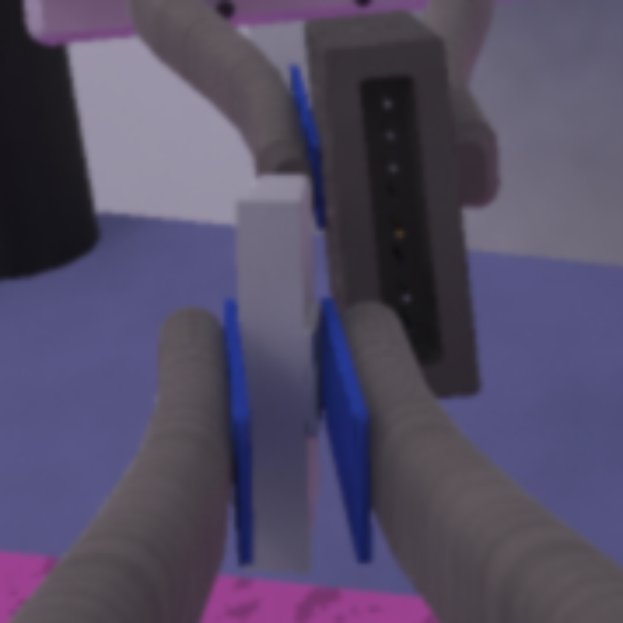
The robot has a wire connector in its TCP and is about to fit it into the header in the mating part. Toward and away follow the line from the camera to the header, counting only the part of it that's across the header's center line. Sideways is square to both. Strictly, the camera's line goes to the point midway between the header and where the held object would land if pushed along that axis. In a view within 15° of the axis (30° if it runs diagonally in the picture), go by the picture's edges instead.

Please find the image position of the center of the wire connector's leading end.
[288, 327]

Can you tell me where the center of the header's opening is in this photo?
[400, 220]

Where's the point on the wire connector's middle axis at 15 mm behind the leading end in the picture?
[276, 367]

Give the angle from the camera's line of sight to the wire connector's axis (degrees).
17°

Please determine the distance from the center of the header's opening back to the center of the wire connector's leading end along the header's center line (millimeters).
5.2 mm

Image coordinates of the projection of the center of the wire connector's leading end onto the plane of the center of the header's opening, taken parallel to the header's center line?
[284, 310]

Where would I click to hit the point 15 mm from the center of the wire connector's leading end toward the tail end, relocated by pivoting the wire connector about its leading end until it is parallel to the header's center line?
[300, 380]

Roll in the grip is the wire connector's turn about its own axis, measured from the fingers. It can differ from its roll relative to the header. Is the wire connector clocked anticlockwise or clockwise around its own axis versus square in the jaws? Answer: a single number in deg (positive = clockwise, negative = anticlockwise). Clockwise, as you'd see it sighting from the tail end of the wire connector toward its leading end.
0

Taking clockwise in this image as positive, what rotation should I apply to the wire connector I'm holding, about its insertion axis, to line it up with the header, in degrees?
-4°

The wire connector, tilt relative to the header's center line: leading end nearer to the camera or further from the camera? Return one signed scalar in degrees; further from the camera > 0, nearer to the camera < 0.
8

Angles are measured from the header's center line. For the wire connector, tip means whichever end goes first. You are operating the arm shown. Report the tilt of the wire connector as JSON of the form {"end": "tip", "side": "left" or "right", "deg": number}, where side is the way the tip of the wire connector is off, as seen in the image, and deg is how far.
{"end": "tip", "side": "right", "deg": 8}

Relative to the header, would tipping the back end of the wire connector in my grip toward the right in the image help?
Yes

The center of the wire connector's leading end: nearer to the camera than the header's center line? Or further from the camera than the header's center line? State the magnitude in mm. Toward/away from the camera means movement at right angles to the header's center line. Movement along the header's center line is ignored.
further, 5.5 mm
